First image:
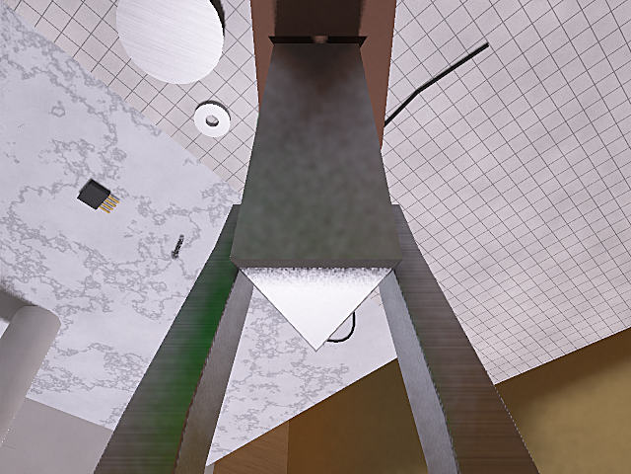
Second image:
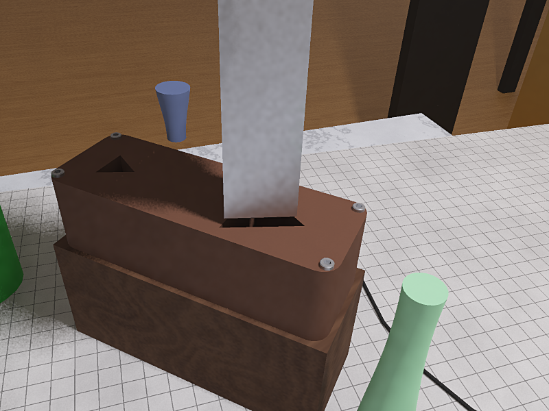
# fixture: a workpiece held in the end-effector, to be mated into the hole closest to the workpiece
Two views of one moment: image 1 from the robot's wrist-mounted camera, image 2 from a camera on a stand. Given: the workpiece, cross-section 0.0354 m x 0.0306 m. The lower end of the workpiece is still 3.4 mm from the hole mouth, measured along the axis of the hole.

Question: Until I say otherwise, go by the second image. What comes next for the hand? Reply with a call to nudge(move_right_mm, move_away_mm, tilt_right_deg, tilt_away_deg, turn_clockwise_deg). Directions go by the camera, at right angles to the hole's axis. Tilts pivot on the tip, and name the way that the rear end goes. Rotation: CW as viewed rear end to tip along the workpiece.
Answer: nudge(0.7, 0.4, 1, 0, 0)
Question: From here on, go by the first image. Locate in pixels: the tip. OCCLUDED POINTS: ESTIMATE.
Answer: (316, 66)
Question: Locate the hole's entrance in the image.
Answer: (317, 64)
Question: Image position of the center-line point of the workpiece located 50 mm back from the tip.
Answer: (316, 118)
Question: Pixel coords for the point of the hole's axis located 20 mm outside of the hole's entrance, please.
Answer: (317, 83)
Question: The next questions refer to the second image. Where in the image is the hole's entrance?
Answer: (260, 211)
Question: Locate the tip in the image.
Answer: (259, 206)
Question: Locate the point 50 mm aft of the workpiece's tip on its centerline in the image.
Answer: (261, 116)
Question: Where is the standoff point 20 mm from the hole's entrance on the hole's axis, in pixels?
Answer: (261, 179)
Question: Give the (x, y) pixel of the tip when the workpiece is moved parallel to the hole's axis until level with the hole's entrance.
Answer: (259, 212)
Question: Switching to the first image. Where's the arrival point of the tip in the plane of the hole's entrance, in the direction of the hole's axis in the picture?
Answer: (316, 63)
